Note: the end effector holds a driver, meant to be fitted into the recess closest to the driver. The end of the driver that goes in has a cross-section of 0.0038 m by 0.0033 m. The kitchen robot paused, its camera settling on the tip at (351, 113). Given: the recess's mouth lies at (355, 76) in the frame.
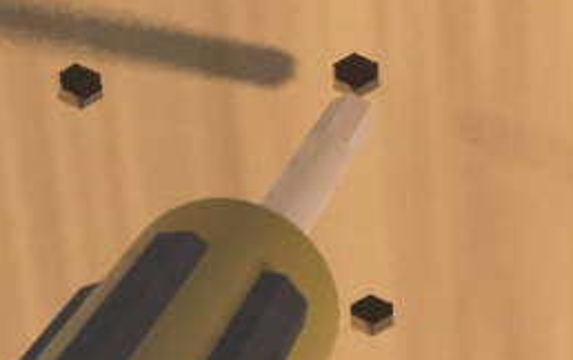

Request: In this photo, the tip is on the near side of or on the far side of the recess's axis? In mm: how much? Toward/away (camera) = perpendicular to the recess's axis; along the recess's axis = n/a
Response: 0.2 mm to the near side

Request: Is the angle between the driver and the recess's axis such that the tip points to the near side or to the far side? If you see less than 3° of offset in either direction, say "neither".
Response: far side

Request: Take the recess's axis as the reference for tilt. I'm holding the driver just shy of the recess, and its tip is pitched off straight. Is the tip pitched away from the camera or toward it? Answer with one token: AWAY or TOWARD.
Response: AWAY

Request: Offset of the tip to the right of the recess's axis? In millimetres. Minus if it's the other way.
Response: 0.0

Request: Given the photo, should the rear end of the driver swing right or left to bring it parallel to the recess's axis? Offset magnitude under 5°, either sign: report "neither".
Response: right
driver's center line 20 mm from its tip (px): (292, 206)
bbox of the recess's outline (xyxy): [331, 53, 379, 98]
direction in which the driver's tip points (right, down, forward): [0.15, -0.17, 0.97]
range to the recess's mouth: 15.3 cm
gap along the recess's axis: 6.7 mm
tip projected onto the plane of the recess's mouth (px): (355, 73)
